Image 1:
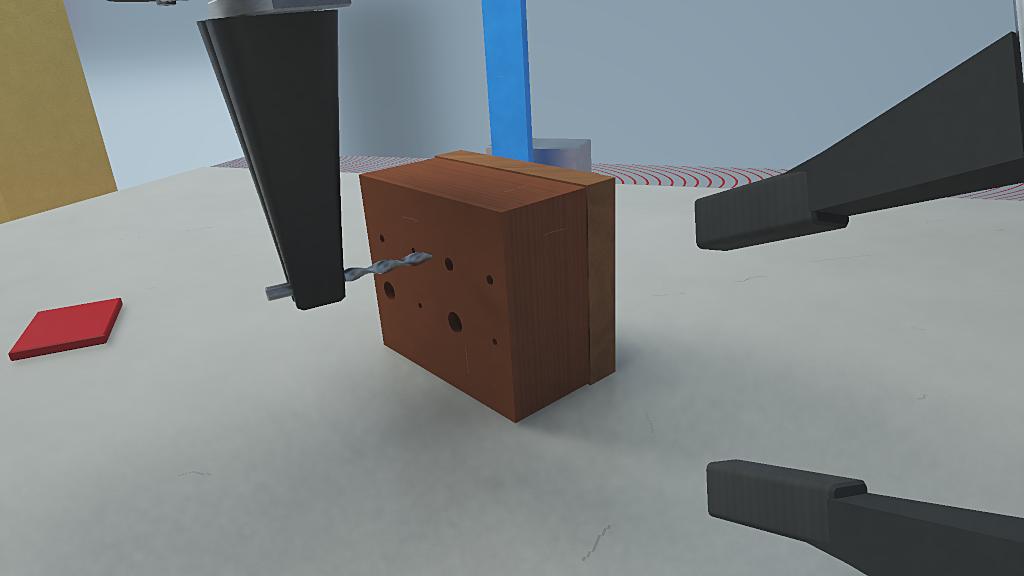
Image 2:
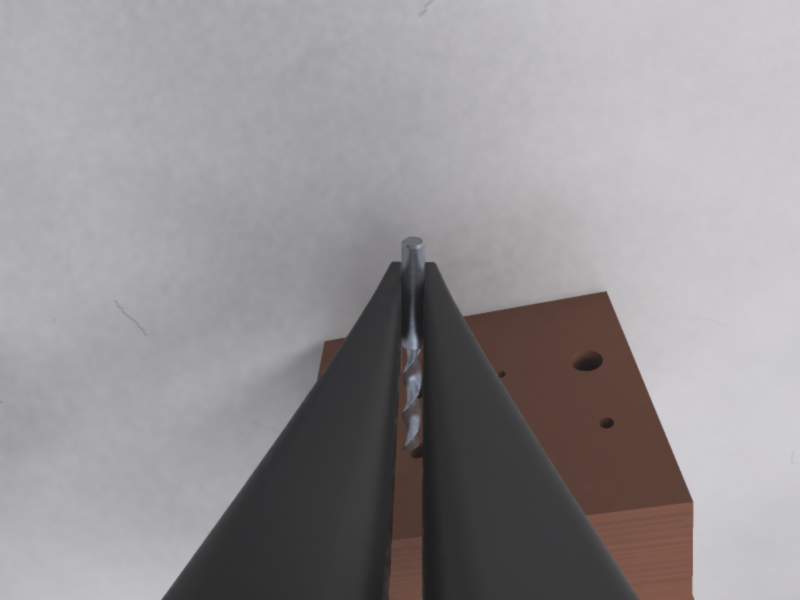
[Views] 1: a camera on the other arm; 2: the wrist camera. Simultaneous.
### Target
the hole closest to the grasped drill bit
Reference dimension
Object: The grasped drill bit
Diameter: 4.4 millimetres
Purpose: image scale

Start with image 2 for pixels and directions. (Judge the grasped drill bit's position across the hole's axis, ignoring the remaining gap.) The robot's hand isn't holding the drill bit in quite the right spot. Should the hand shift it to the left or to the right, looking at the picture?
It should shift it to the right.
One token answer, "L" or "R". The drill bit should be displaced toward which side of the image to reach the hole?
R
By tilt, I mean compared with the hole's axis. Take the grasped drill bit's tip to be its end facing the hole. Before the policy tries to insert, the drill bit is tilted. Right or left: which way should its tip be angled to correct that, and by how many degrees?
Right, 13 degrees
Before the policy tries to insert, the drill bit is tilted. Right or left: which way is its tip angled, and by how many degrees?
Left, 13 degrees
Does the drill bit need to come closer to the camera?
No.
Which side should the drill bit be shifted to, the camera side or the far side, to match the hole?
The far side, 5 mm.
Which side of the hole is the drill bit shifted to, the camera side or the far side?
The camera side, 5 mm.
